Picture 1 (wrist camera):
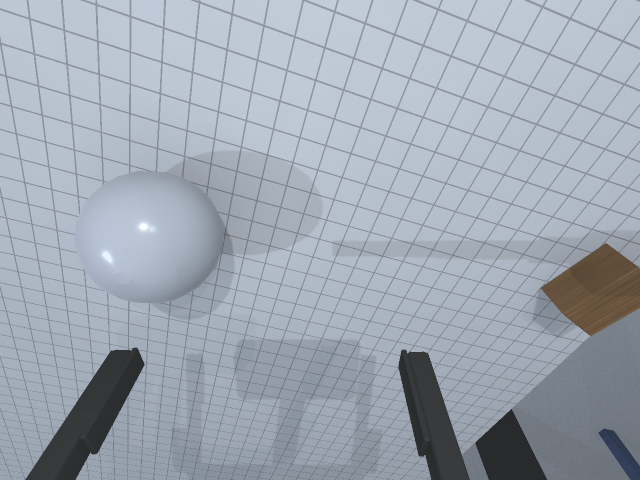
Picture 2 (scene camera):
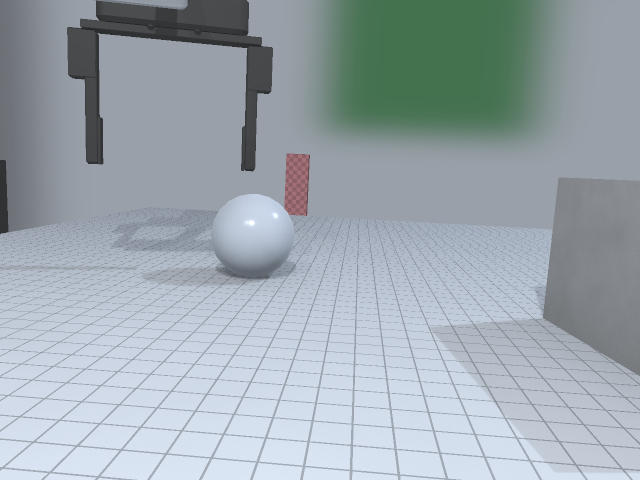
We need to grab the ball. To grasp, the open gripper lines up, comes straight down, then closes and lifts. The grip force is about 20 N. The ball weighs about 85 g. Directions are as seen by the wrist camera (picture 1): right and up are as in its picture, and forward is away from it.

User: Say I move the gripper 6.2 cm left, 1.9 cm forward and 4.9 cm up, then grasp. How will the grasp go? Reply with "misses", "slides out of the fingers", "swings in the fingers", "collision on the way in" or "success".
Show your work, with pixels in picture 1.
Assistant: Open fingertips: [33, 238] and [259, 239]
Their height above the table: 4.0 cm
Way in: clear.
The fingers overlap it by 2.5 cm from their tips.
Width at the pads: 6.2 cm
Once gripped, the pads press on it about 10° from head-on.
Weight: about 85 g
Center of mass: [155, 237], 0.4 cm horizontally from the middle of where it's gripped
The pads can hold that.
Answer: success

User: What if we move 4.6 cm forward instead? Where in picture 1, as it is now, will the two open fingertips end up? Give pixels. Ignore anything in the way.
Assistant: [185, 326] and [379, 328]

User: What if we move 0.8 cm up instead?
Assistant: [141, 336] and [399, 338]

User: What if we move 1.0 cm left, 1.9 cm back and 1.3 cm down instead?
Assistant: [83, 411] and [383, 413]

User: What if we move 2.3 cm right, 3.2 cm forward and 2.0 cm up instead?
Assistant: [220, 295] and [430, 297]

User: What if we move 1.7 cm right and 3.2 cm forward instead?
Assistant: [209, 333] and [417, 335]

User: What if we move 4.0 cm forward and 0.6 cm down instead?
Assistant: [181, 340] and [381, 341]
